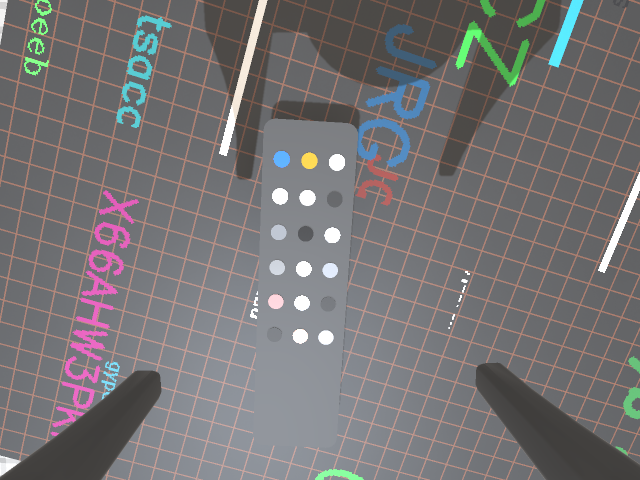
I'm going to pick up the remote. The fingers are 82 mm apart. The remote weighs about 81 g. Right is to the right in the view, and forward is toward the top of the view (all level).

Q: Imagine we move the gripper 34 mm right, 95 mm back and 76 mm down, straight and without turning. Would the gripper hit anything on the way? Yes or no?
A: No

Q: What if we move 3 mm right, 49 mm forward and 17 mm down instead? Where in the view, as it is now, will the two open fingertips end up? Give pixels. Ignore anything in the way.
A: [186, 191] and [472, 186]
